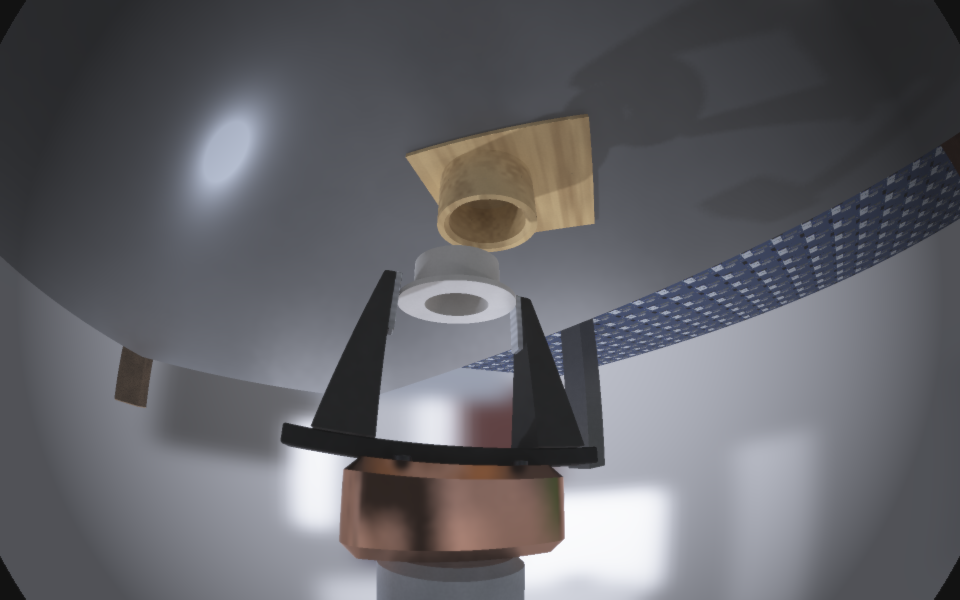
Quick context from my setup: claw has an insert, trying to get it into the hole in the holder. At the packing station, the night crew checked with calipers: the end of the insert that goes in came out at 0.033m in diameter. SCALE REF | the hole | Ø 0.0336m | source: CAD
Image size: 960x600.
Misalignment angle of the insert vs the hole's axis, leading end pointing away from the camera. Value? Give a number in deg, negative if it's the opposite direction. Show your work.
Leading end at (457,266)
10 mm back along its center line: (456,289)
If it were straight, that would be at (456,289)
The difference has a component of 0.1 px farther from the camera
At about 1.08 px/mm, that's 0.1 / 1.08 = 0.1 mm
Its back end leans asin(0.1 / 10) = 1° that way, so its leading end points closer to the camera
Final answer: -1
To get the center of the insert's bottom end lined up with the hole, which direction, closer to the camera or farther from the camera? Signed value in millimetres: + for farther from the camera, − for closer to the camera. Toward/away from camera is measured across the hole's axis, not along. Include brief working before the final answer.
Leading end at (457,266), hole at (487,226)
Gap along the axis ≈ 21.5 mm
Pushed straight in, it lands at (458,222)
Its miss has a component of 4.6 px closer to the camera
Scale that way ≈ 1.34 px/mm
Offset = 4.6 / 1.34 = 3.4 mm
Final answer: 3.4
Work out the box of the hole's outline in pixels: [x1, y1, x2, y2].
[448, 202, 526, 246]
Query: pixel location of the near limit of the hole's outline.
(488,202)
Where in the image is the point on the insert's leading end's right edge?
(498,266)
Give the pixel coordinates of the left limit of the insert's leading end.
(415,267)
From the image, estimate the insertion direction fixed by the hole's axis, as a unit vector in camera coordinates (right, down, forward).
[-0.01, -0.92, 0.38]
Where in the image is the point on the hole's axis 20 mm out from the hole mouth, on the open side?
(488,267)
